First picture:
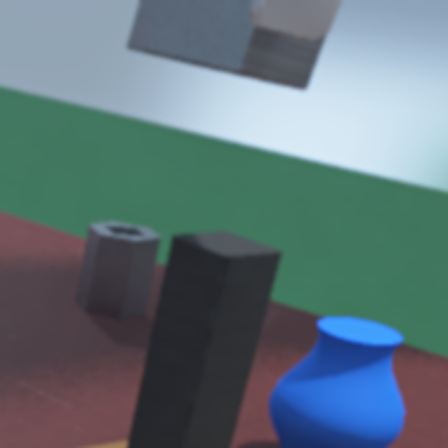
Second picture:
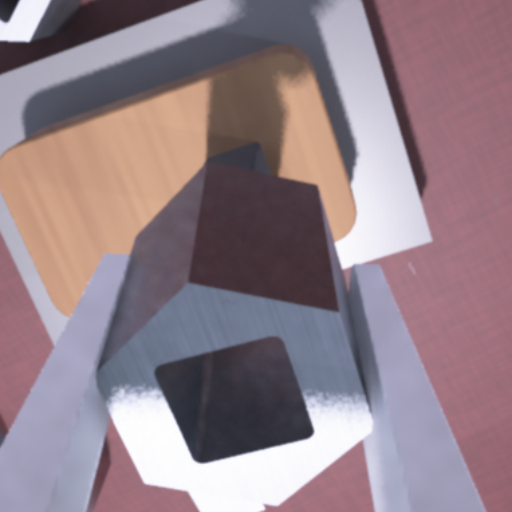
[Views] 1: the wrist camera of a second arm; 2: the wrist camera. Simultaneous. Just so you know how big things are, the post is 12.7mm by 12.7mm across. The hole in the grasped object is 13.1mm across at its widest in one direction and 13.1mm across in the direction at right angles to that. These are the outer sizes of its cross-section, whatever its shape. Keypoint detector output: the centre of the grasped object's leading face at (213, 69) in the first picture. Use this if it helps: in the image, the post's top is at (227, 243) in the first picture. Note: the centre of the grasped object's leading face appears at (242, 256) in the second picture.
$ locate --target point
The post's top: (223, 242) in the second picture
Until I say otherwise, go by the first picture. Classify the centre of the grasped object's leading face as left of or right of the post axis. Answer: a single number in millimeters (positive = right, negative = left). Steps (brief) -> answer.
Leading end at (213, 69), post at (227, 243)
Gap along the axis ≈ 24.6 mm
Pushed straight on, it lands at (177, 233)
Its miss has a component of 50.6 px left
Scale that way ≈ 6.44 px/mm
Offset = 50.6 / 6.44 = 7.9 mm
Answer: -7.9
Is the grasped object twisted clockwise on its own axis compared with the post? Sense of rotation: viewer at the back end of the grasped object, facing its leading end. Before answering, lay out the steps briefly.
Across its leading end, its midline runs from (147, 53) to (273, 84)
Matched to the post, that would run from (150, 53) to (271, 84)
So it's rolled about 2° clockwise
Answer: yes
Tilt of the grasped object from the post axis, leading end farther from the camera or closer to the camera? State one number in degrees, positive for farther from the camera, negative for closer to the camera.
-6
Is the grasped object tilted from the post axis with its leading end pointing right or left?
left
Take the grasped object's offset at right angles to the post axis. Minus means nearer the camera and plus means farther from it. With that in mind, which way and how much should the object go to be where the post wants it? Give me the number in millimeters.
-1.1 mm
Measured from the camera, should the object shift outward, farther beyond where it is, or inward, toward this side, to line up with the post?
Inward
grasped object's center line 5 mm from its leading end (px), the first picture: (224, 33)
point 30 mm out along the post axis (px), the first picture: (276, 37)
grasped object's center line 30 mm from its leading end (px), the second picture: (236, 396)
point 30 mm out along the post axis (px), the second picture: (204, 316)
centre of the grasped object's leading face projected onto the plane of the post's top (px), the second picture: (251, 205)
